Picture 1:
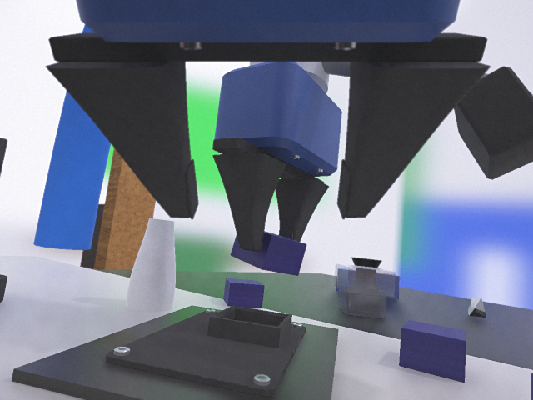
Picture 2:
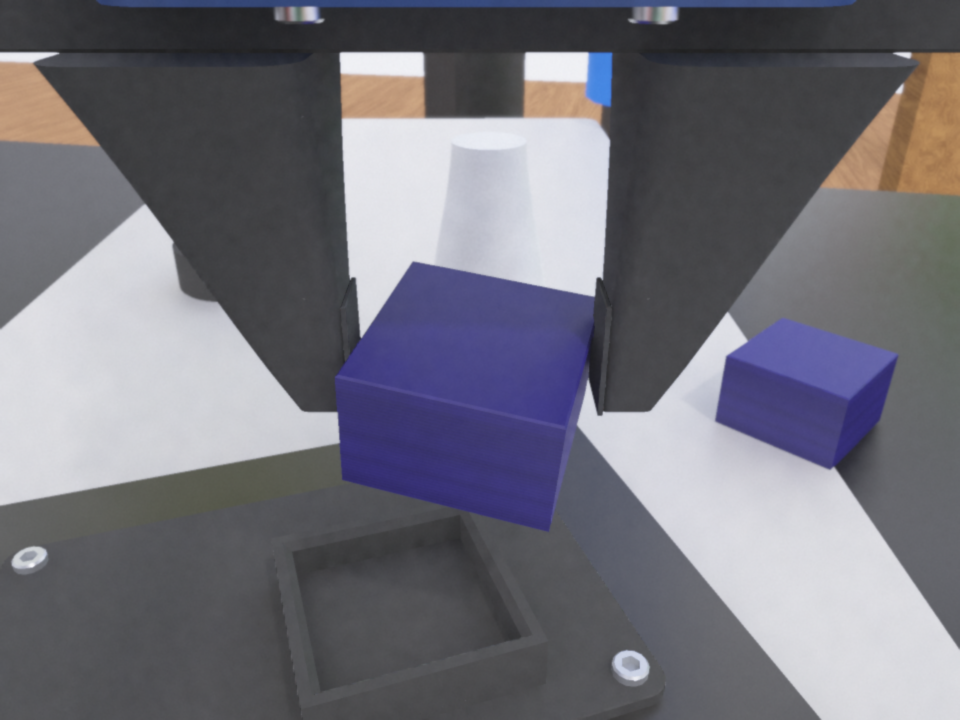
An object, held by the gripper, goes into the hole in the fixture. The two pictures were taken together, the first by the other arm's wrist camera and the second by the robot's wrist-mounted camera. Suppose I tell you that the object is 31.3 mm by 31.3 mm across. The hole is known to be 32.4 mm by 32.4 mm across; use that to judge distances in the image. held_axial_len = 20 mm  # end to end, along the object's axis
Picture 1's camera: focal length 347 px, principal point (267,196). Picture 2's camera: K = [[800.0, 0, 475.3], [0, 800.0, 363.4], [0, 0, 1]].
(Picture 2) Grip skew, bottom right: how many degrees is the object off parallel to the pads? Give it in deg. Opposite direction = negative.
-3
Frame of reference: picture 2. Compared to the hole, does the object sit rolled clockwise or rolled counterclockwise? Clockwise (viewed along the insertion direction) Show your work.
Across its bottom, its midline runs from (380,414) to (568,458)
Matched to the hole, that would run from (376,454) to (561,418)
So it's rolled about 34° clockwise
So: clockwise
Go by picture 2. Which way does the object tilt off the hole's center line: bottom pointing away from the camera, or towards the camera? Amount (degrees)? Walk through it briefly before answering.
Bottom at (472,435)
20 mm back along its center line: (479,335)
If it were straight, that would be at (471,322)
The difference has a component of 10.8 px towards the camera
At about 3.04 px/mm, that's 10.8 / 3.04 = 3.6 mm
Its tail end leans asin(3.6 / 20) = 10° that way, so its bottom points away from the camera
So: away, 10°
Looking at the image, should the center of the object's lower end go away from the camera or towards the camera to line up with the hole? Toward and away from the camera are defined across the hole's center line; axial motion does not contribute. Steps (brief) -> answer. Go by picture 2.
Picture 2: bottom at (472,435), hole at (399,585)
Picture 1: bottom at (264,265), hole at (253,315)
Let g be the gap along the axis, d the offset away from picture 2's camera, and s the offset to the right in picture 2
s ≈ 12.9 mm
In picture 2 it looks 22.1 mm out along the axis: 0.72 g + 0.69 d - 0.04 s = 22.1
In picture 1 it looks 2.9 mm across the axis (right is positive): -0.88 d + 0.48 s = 2.9
Solving: g = 27.8 mm, d = 3.7 mm
So: towards
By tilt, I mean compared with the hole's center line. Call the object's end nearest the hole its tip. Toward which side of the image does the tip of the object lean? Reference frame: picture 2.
Left
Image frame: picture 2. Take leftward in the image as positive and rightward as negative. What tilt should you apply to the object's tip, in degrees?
-2°
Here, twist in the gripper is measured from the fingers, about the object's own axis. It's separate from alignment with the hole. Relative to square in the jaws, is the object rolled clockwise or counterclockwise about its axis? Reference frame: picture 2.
clockwise
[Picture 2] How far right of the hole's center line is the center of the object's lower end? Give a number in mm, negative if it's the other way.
12.9
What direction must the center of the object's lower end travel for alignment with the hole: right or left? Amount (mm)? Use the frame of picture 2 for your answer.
left, 12.9 mm
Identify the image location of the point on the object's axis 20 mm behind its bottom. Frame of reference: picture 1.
(272,234)
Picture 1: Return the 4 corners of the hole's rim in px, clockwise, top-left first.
(217,316), (235,306), (286,314), (275,326)
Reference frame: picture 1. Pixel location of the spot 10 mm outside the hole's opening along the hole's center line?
(255,297)
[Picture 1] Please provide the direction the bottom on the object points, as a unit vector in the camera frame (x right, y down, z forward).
[-0.28, 0.96, -0.08]
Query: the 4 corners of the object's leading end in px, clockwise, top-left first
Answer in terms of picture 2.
(411,358), (584,396), (548,533), (342,481)
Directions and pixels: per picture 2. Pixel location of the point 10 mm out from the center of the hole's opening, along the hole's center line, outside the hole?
(396,540)
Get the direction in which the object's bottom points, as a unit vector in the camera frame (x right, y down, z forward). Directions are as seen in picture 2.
[-0.05, 0.78, 0.62]
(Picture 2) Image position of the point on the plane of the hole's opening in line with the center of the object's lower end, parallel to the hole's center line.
(472,567)
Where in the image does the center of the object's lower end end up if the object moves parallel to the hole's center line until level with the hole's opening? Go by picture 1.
(259,311)
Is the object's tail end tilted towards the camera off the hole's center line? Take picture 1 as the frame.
yes
